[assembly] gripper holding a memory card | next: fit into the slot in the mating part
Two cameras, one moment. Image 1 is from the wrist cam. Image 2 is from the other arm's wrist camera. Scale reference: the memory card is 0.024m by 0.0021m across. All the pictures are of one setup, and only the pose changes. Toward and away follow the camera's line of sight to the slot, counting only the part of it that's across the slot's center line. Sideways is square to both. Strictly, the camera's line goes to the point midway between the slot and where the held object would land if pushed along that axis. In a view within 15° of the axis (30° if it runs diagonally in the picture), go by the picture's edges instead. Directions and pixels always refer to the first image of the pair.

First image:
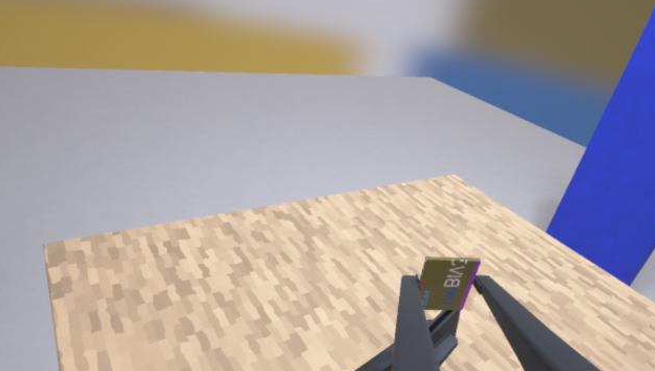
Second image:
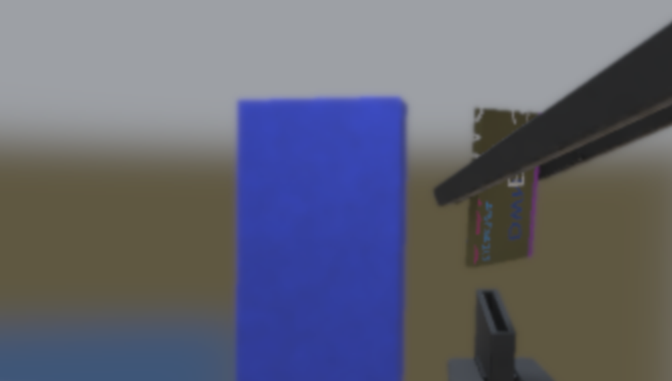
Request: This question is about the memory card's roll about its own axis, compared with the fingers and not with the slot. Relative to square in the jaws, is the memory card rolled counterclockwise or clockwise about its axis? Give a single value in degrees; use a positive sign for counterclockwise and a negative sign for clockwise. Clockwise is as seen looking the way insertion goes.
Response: 6.5
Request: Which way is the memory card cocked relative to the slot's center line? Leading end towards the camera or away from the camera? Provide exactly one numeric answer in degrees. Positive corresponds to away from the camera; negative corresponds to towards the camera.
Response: -6.3
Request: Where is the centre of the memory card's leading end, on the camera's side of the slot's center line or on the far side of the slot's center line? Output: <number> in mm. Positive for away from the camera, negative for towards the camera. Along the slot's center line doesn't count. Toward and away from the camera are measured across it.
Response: -4
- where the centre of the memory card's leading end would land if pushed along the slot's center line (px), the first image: (435, 324)

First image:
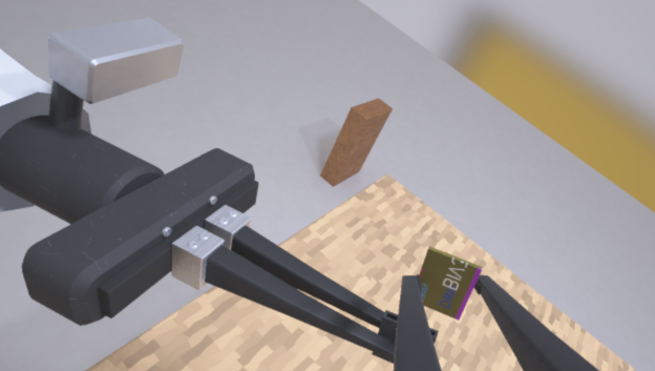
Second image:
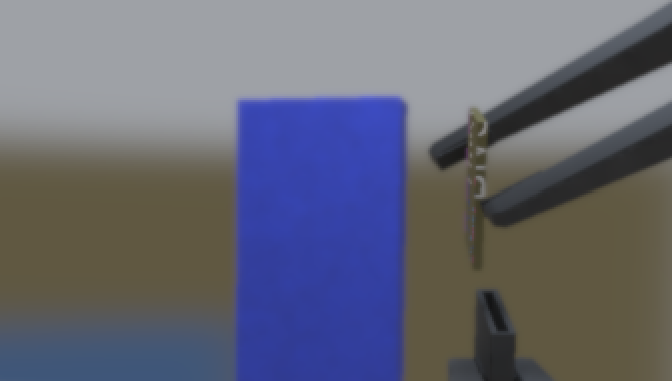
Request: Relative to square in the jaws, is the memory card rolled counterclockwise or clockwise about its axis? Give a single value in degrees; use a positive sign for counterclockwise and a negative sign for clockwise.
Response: -20.7
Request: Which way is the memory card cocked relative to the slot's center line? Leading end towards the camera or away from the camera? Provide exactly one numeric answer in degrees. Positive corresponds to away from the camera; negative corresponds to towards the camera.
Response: 0.1
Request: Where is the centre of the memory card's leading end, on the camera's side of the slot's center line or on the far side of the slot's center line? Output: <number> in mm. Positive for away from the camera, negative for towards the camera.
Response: 4
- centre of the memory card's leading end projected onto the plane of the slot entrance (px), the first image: (428, 324)

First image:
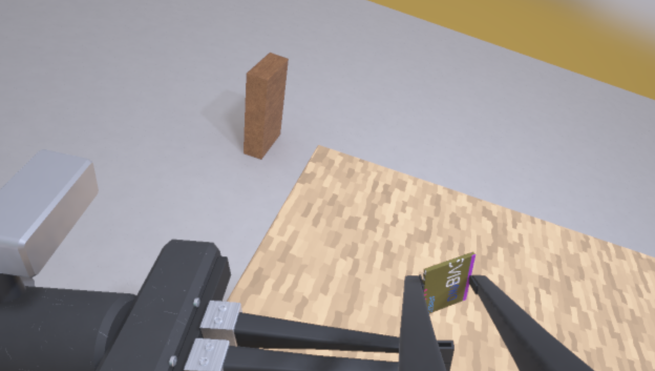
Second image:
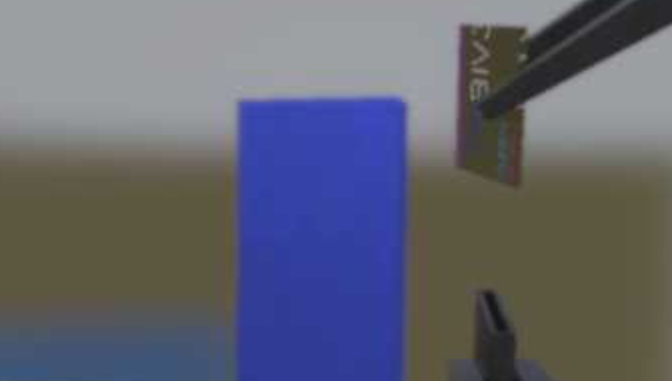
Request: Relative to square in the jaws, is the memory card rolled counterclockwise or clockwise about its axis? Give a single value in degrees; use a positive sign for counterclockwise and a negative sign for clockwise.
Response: 23.9
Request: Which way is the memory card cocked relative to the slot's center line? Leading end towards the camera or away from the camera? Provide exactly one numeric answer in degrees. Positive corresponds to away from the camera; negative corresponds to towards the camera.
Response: 0.3
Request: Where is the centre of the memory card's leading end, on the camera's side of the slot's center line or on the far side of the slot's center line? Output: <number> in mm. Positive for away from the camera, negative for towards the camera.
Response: 3
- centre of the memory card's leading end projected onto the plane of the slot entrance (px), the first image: (438, 340)

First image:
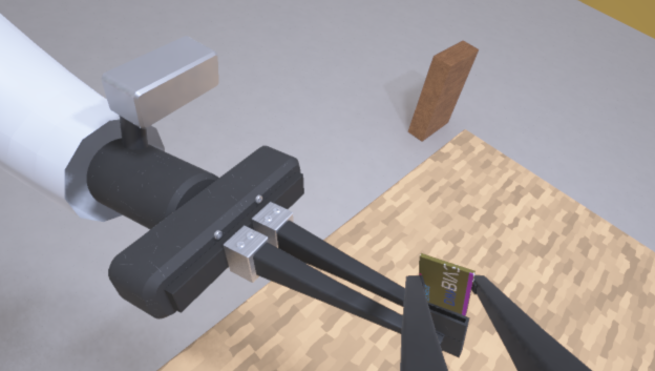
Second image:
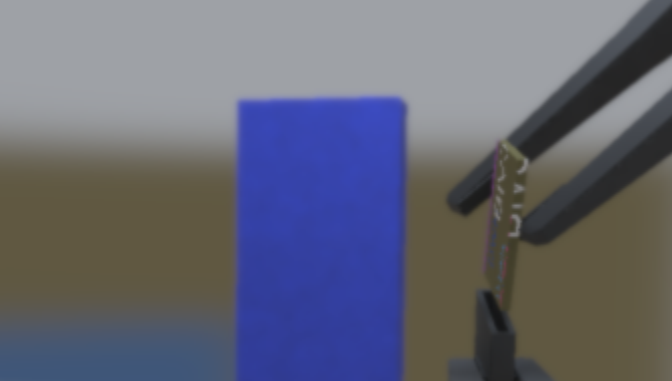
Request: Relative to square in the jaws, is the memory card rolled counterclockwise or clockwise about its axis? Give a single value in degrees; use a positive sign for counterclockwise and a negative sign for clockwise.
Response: -25.4
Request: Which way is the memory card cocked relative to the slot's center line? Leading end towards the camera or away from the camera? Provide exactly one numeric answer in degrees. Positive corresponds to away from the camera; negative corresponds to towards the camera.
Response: 3.8
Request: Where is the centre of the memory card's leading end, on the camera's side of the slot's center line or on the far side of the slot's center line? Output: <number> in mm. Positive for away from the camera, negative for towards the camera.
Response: 0
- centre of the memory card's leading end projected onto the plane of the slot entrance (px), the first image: (441, 311)

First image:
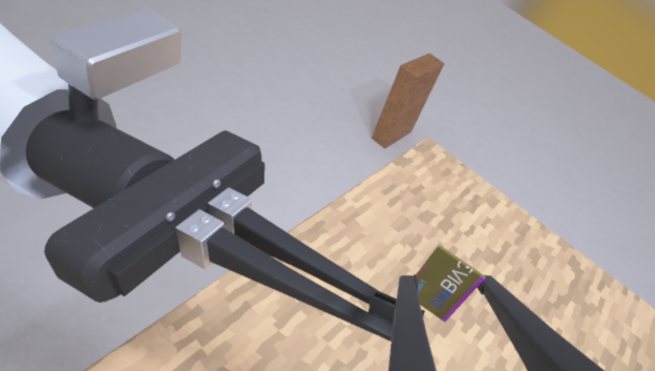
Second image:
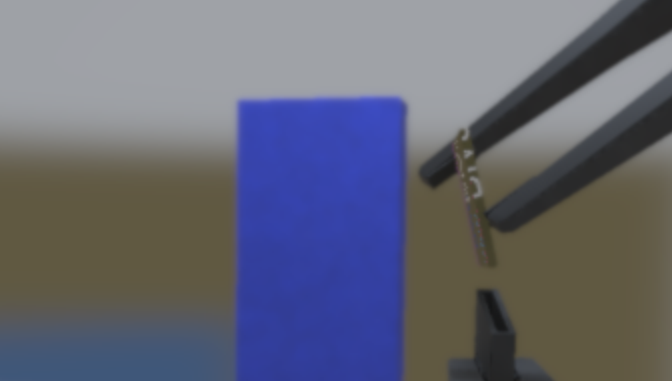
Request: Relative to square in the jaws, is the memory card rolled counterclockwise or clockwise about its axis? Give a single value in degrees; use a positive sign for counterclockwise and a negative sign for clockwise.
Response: -23.3
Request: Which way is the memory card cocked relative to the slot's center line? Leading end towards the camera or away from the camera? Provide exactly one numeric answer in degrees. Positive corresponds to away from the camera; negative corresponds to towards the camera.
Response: -8.5
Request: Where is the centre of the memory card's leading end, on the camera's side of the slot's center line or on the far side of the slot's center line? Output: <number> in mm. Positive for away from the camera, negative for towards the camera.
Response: -3
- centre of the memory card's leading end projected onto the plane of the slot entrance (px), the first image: (421, 314)
